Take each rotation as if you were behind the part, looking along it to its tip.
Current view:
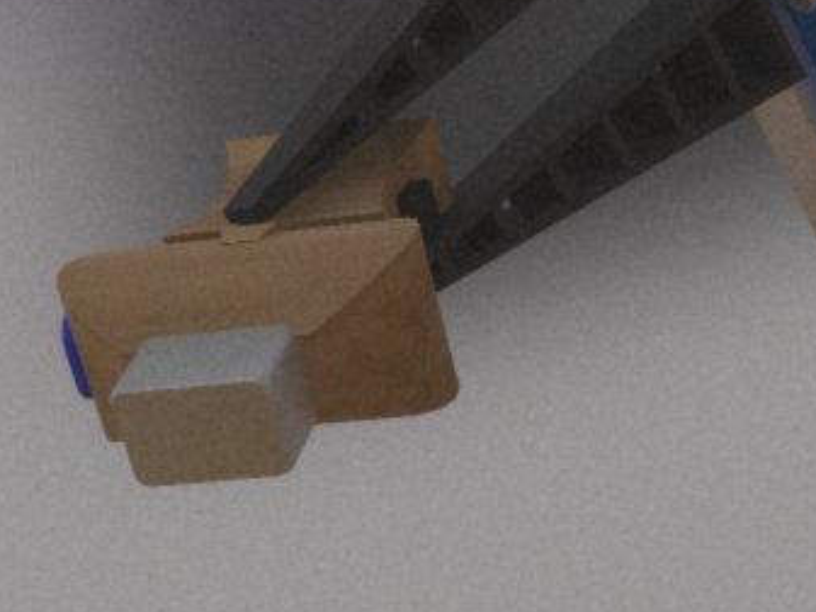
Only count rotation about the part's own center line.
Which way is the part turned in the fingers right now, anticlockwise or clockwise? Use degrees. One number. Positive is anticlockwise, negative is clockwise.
15

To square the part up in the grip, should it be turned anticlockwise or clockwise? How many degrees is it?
15° clockwise
